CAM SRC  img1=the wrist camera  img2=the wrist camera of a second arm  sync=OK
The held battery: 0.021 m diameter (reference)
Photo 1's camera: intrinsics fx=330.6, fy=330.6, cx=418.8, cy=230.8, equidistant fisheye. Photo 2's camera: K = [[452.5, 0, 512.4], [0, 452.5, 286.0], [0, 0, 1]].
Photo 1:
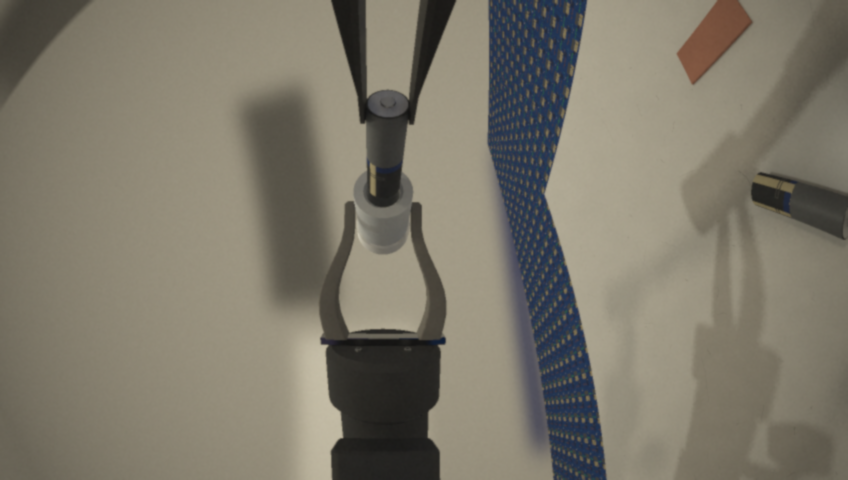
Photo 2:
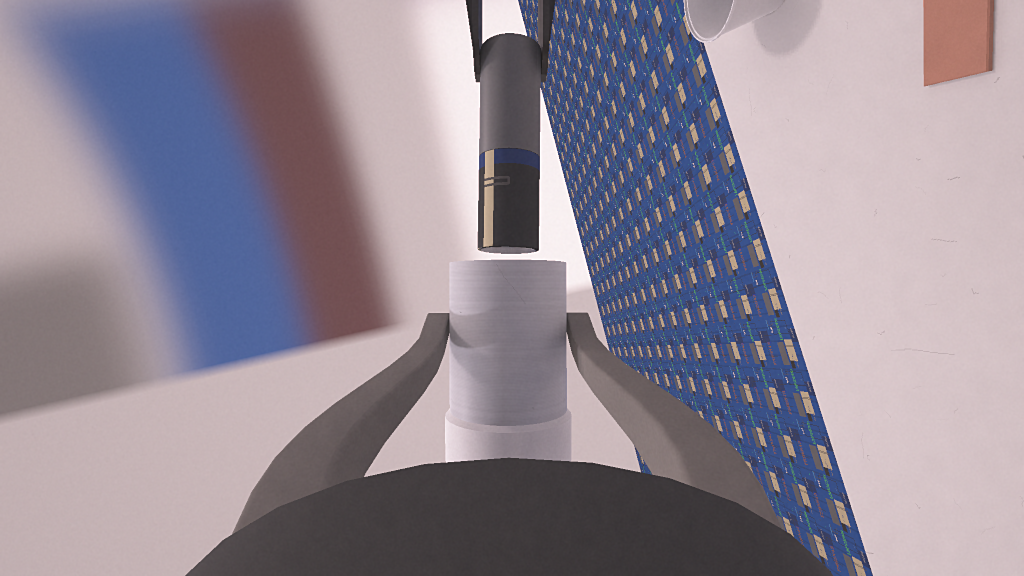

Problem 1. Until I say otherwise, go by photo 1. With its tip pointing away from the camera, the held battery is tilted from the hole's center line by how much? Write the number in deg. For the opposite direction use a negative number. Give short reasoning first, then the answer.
If it were straight, the held battery would be seen about 31° from end-on
It's seen about 33° from end-on
Its rear end leans 33 - 31 = 2° away from the camera, so its tip points toward the camera
Answer: -2

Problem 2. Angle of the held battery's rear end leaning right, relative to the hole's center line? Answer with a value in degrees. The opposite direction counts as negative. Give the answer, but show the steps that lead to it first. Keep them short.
Tip at [383, 184]
50 mm back along its center line: [386, 131]
If it were straight, that would be at [384, 134]
The difference has a component of 1.7 px right
At about 1.95 px/mm, that's 1.7 / 1.95 = 0.9 mm
Its rear end leans asin(0.9 / 50) = 1° that way, so its tip points left
Answer: 1
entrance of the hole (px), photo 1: [383, 190]
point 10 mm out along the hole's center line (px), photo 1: [383, 182]
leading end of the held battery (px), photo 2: [508, 250]
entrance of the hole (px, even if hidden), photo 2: [507, 263]
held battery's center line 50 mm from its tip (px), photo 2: [510, 106]
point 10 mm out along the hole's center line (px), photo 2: [507, 233]
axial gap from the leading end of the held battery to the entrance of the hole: 4.3 mm
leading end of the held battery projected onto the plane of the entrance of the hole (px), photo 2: [508, 263]
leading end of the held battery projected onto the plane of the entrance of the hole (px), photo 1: [383, 188]

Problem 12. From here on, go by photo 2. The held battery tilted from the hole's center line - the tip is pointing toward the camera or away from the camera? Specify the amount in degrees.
toward, 2°
